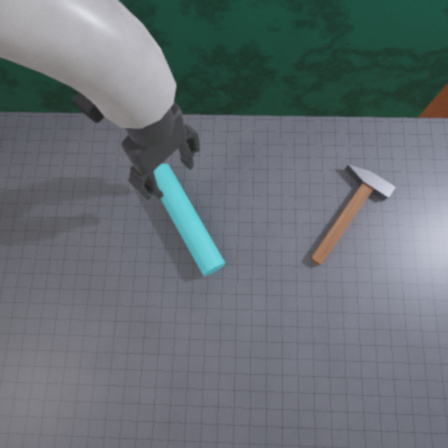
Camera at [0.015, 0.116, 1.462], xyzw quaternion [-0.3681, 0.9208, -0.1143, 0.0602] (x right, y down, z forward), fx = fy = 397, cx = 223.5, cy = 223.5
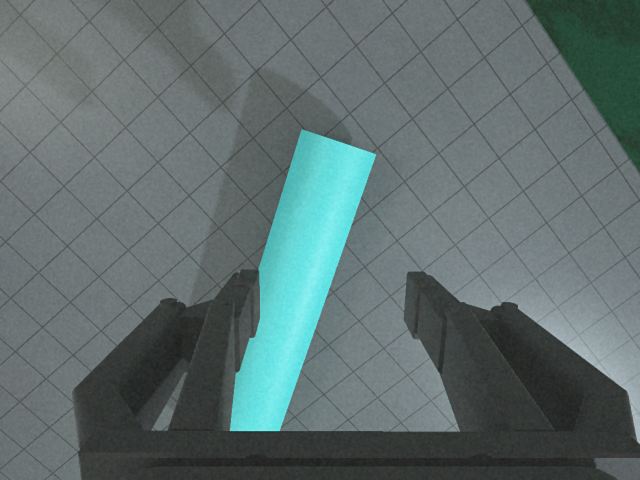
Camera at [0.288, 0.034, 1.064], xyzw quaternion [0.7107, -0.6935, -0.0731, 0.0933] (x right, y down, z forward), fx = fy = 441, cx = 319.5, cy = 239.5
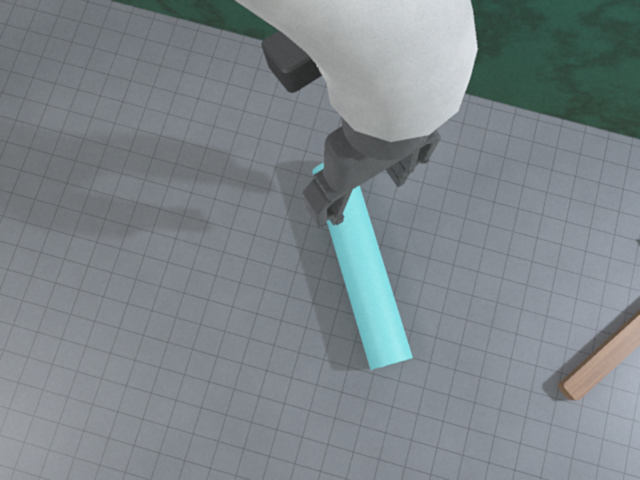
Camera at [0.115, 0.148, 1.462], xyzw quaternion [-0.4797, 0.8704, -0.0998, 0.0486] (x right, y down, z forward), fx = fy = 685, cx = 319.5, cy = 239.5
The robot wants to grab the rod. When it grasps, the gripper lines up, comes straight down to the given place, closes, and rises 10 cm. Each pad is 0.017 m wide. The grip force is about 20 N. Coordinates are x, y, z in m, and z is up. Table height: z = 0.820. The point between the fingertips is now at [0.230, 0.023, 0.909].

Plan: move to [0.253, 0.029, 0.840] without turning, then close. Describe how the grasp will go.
It swings in the fingers, since they grip too far from its center of mass.
